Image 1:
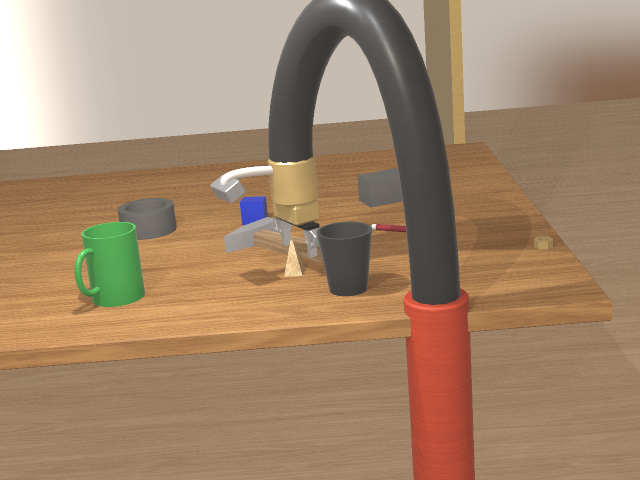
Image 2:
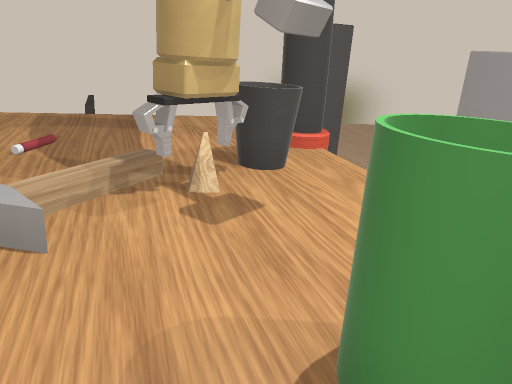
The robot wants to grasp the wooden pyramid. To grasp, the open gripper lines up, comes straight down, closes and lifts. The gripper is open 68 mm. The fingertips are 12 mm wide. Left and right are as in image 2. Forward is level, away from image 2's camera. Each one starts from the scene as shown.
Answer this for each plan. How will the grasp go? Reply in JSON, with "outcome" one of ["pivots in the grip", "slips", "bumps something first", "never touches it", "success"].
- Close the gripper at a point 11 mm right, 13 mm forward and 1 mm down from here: {"outcome": "bumps something first"}
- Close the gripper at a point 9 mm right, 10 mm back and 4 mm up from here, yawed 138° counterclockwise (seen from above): {"outcome": "success"}
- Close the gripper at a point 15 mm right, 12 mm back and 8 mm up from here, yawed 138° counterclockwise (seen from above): {"outcome": "success"}
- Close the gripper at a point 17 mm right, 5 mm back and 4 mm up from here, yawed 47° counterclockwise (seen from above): {"outcome": "success"}
